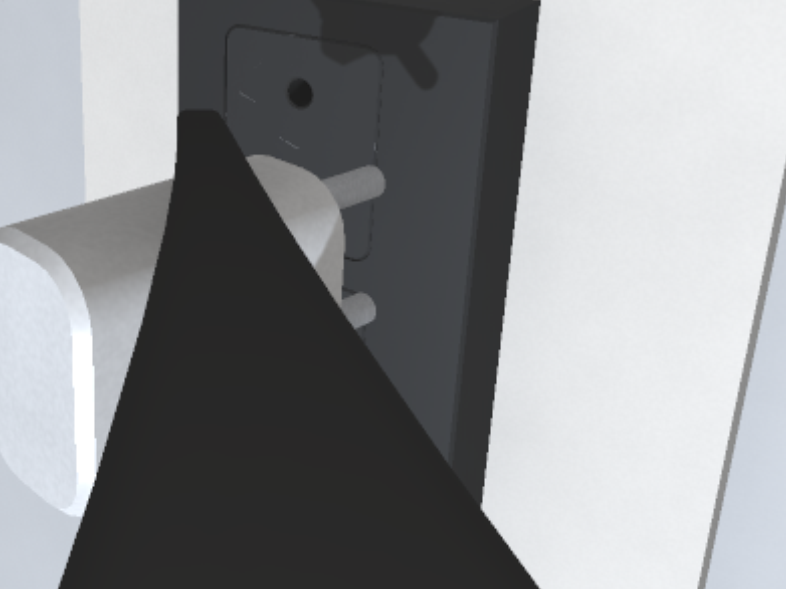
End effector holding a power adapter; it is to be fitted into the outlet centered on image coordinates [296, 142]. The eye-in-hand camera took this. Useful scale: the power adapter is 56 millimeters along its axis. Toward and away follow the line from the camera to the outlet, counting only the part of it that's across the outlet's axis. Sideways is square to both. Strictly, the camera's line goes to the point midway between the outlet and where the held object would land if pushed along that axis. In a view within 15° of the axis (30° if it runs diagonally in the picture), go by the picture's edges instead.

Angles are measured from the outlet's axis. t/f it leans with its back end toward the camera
false
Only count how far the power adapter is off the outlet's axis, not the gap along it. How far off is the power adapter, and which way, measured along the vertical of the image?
20 mm toward the bottom
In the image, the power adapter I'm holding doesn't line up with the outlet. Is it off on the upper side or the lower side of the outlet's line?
lower
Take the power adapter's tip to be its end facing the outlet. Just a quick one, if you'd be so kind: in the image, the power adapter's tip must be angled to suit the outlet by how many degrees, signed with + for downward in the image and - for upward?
-9°
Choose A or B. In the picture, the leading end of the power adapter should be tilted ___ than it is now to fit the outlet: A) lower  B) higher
B
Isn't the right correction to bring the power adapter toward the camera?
No
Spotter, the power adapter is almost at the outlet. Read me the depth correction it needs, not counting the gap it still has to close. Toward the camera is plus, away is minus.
-31 mm
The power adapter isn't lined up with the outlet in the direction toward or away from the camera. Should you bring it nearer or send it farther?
Farther
